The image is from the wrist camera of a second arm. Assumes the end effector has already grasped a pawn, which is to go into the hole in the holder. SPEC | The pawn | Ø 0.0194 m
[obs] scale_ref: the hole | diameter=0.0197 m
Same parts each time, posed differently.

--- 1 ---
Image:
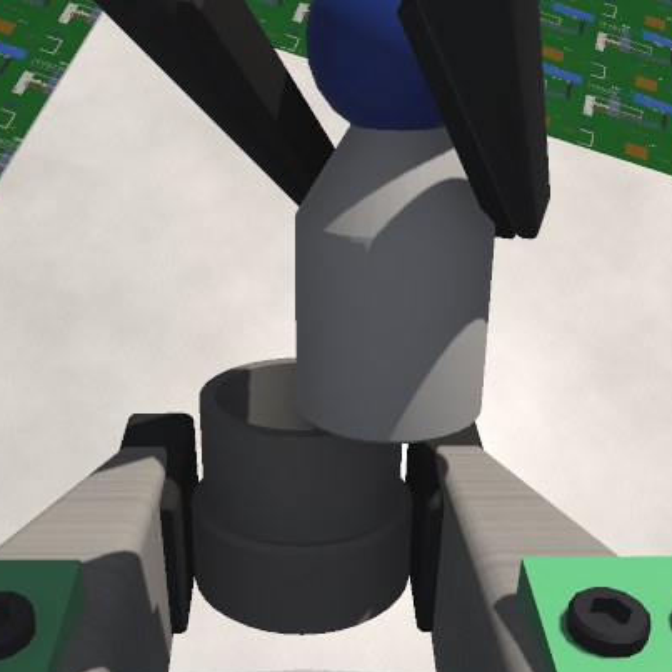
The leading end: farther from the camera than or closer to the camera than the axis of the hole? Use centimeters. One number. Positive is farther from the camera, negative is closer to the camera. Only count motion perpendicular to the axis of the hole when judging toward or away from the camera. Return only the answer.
-0.74

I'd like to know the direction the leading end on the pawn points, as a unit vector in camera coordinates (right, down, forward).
[0.00, 0.92, 0.40]

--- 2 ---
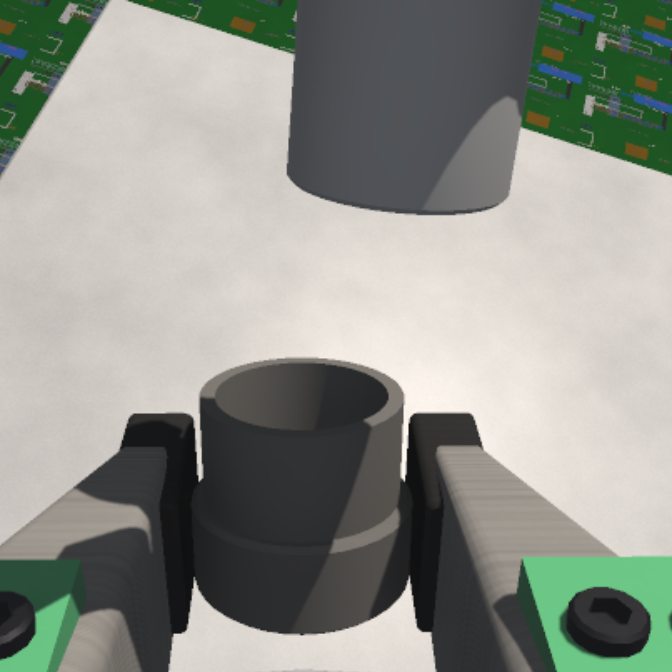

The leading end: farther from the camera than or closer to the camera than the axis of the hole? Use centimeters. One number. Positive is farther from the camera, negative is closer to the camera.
-1.55

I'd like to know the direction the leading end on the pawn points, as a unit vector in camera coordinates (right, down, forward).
[-0.08, 0.89, 0.44]

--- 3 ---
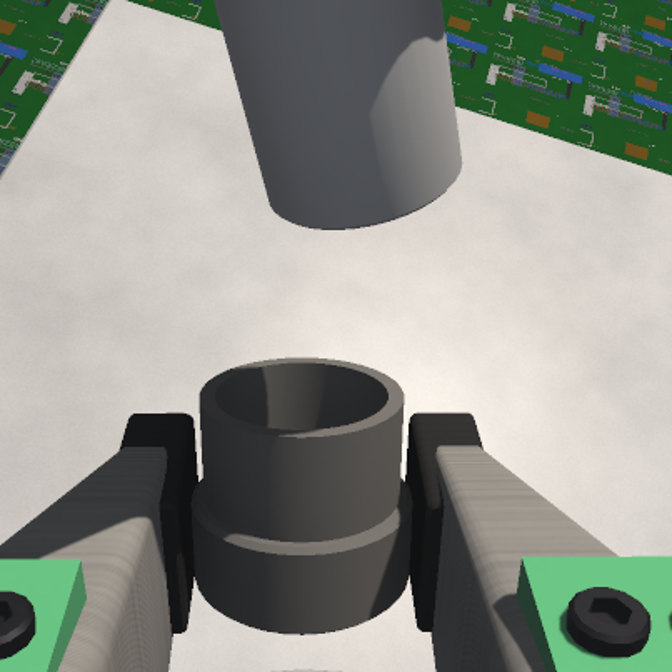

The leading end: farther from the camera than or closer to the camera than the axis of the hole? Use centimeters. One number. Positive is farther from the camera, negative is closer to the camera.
-0.43

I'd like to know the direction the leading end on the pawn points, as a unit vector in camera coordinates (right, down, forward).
[0.21, 0.76, 0.61]

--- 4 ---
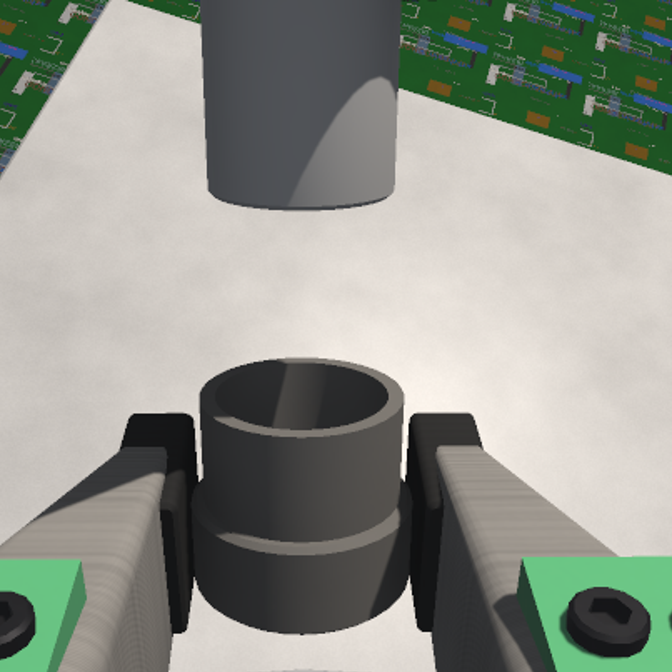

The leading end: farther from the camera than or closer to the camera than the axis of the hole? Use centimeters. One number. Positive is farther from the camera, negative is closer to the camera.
0.00

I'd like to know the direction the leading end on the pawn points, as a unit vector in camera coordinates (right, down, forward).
[0.00, 0.92, 0.40]

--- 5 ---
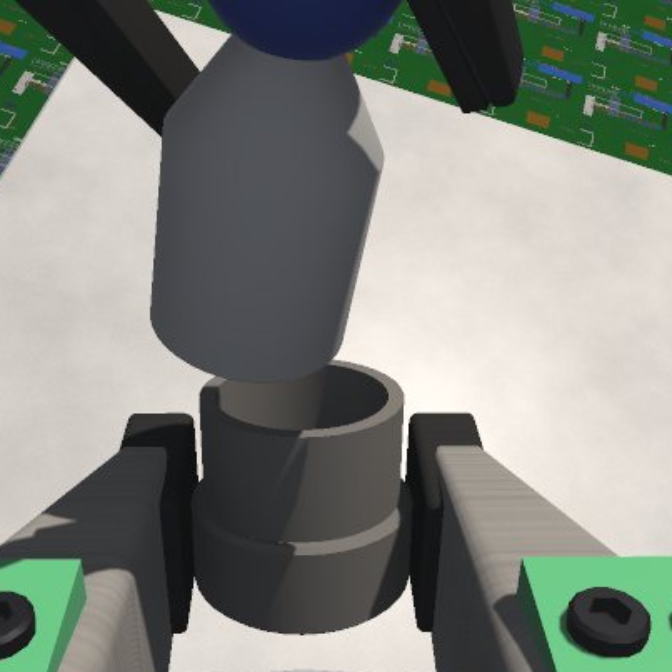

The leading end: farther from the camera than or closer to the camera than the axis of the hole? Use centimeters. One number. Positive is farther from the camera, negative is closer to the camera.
-0.86

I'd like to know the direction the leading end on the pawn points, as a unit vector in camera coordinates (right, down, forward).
[-0.17, 0.76, 0.63]
